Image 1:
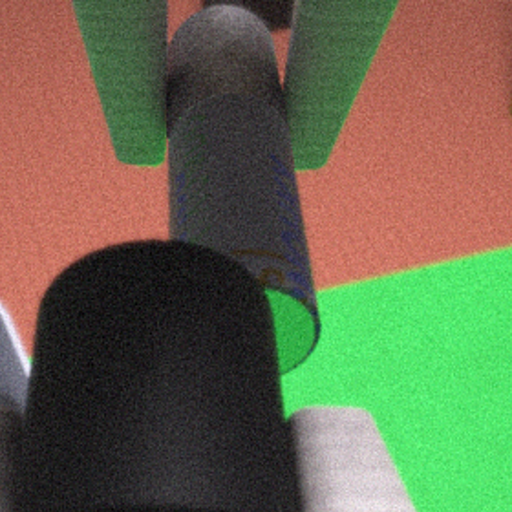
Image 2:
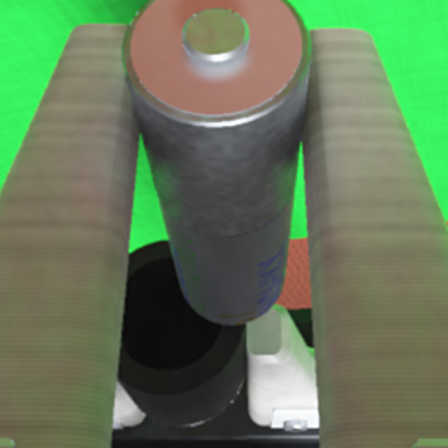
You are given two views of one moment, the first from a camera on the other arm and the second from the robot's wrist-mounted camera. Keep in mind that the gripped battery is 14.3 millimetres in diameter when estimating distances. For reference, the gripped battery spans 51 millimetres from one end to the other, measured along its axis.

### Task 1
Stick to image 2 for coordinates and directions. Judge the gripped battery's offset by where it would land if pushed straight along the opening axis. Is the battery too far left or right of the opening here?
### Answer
right

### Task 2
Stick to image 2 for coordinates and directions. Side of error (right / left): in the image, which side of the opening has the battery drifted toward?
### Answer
Right

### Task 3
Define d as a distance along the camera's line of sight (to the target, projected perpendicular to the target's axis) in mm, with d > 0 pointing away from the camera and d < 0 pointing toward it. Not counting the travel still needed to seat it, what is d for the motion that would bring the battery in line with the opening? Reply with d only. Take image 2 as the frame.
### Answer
-2
